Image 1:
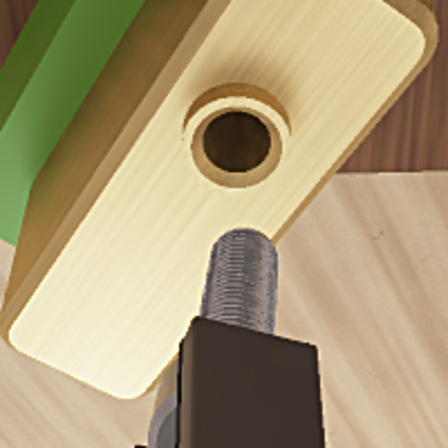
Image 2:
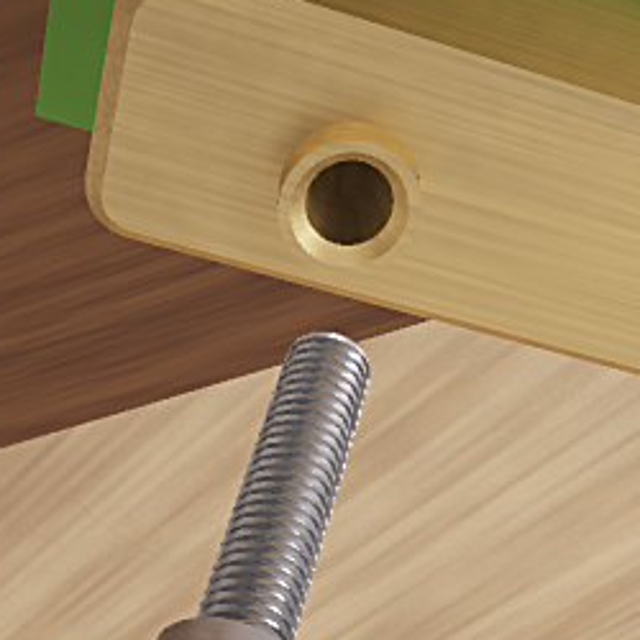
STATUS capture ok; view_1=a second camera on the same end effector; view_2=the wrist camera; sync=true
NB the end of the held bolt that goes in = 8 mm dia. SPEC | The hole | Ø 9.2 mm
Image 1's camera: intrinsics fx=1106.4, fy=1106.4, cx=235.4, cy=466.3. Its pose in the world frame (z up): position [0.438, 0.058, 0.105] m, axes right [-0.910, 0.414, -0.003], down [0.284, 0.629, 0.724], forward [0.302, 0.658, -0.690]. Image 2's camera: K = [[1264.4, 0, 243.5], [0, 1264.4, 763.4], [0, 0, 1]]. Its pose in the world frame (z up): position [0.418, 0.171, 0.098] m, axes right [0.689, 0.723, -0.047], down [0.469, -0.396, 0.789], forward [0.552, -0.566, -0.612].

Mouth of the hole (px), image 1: (236, 148)
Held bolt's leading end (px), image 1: (244, 258)
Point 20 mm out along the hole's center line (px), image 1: (236, 235)
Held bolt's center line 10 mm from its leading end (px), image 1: (239, 294)
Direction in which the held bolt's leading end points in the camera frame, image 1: [0.05, -0.54, 0.84]
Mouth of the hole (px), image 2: (349, 211)
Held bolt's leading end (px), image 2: (329, 364)
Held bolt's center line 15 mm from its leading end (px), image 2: (290, 486)
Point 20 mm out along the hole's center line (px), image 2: (350, 323)
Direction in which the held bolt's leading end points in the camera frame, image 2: [0.25, -0.84, 0.49]
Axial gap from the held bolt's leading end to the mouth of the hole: 27.0 mm
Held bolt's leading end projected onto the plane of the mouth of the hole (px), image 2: (330, 207)
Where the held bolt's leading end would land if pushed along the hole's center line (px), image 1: (243, 136)
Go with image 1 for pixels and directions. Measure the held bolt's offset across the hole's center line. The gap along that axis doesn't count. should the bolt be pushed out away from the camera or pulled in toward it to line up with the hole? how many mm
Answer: pushed out away from the camera, 1.7 mm
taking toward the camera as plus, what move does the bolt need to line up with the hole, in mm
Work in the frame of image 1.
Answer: -1.7 mm
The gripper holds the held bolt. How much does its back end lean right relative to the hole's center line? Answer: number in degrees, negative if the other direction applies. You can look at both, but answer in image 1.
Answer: -3
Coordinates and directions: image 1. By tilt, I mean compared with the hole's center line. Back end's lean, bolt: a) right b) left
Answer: b
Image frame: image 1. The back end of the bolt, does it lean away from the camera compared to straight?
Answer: No
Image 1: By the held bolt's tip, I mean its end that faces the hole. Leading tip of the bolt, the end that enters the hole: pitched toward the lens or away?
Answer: Away
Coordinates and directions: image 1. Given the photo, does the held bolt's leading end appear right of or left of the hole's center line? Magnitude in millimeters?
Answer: 1.0 mm right
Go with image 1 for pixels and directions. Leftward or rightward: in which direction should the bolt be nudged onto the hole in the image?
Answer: Leftward
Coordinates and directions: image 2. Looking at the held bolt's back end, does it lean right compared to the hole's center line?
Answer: No
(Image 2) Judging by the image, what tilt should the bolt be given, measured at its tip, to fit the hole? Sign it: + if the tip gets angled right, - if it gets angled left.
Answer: -12°
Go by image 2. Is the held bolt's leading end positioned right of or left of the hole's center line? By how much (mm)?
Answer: 1.9 mm left
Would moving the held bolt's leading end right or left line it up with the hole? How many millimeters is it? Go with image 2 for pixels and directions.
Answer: 1.9 mm right
